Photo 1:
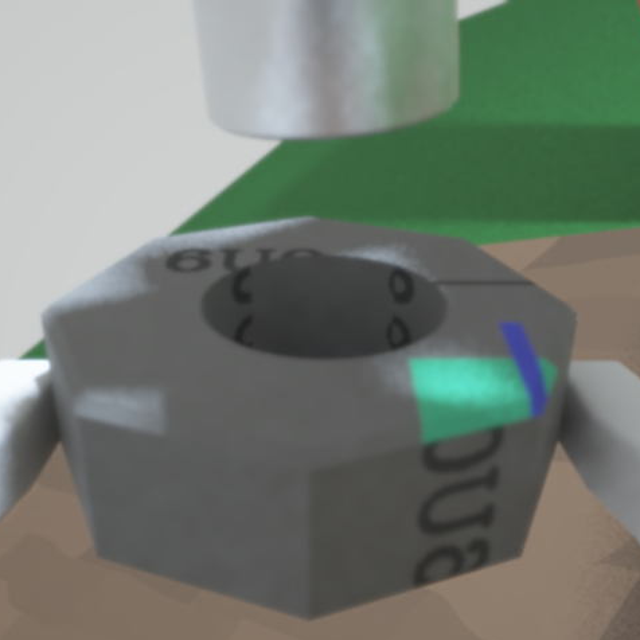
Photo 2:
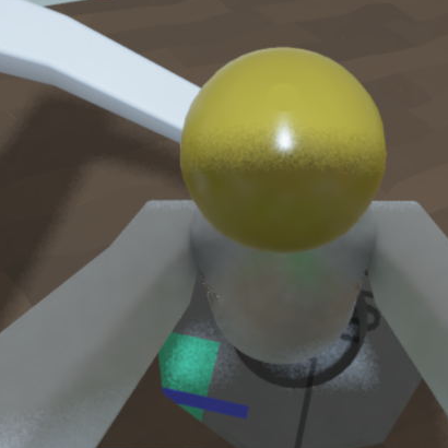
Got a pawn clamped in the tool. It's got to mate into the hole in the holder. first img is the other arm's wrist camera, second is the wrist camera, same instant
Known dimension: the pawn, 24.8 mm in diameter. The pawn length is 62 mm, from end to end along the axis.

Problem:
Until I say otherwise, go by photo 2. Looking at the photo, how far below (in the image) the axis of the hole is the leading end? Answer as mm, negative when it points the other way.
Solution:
0.0
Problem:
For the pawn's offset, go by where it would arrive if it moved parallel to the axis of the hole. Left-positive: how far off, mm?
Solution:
2.8 mm
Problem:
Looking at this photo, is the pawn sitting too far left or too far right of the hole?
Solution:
It's sitting too far left.
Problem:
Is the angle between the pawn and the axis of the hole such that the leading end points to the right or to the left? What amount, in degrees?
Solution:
0°
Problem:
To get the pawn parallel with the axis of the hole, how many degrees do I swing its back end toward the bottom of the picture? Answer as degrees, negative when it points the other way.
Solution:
5
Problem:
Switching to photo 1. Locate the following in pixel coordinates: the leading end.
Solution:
(332, 106)
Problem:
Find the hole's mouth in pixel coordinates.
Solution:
(324, 301)
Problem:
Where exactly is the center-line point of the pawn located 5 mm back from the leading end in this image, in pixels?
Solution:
(328, 54)
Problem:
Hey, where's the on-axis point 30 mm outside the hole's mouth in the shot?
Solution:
(326, 23)
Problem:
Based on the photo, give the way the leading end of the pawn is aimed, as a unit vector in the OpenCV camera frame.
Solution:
[0.09, 0.87, 0.49]
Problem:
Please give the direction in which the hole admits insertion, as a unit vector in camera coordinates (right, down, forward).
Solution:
[0.00, 0.88, 0.48]
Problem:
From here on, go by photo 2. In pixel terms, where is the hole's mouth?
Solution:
(297, 316)
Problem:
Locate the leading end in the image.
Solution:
(282, 291)
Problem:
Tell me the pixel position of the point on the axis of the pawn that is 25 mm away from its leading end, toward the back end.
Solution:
(282, 239)
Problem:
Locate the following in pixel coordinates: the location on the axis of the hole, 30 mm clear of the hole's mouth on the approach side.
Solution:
(299, 282)
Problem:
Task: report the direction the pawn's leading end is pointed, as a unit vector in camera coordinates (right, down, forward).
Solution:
[-0.02, 0.43, 0.90]
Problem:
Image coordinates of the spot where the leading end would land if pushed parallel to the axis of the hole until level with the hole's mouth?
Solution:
(283, 316)
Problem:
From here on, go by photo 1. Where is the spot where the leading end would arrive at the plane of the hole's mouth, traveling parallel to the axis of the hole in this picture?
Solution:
(329, 311)
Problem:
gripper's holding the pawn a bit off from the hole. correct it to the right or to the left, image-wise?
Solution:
to the left
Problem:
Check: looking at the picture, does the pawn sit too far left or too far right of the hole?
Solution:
Too far right
